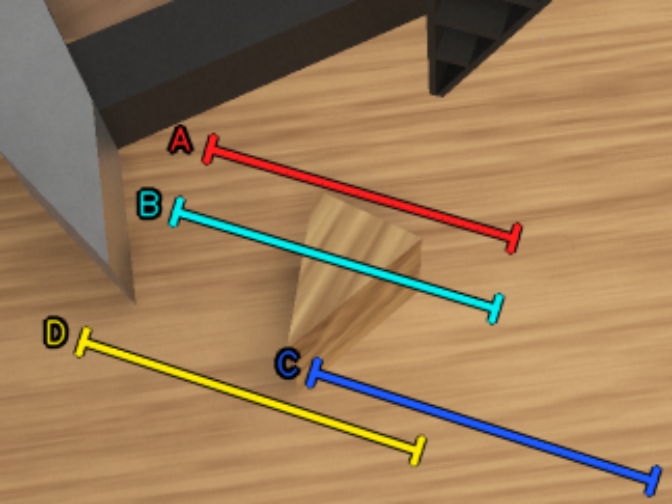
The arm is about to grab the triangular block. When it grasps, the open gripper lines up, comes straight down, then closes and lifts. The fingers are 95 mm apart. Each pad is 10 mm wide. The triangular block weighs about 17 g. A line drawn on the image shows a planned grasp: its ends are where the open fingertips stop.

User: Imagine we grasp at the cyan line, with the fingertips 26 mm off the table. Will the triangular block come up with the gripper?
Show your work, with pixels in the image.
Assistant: Open fingertips: (176, 211) and (495, 308)
Way in: clear.
The fingers overlap it by 11 mm from their tips.
Width at the pads: 27 mm
Once gripped, the pads press on it about 20° from head-on.
Weight: about 17 g
Center of mass: (345, 283), 4 mm horizontally from the middle of where it's gripped
The pads can hold that.
Answer: Yes
